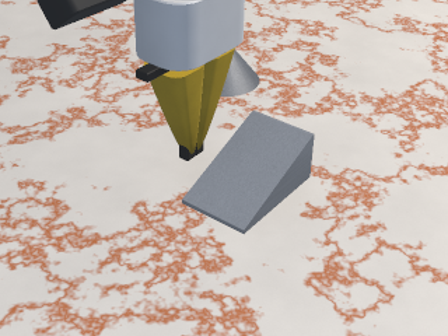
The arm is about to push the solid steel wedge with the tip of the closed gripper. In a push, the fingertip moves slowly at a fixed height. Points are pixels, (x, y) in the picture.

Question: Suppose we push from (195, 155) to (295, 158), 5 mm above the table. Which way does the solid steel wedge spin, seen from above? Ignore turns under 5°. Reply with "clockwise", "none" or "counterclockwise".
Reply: clockwise
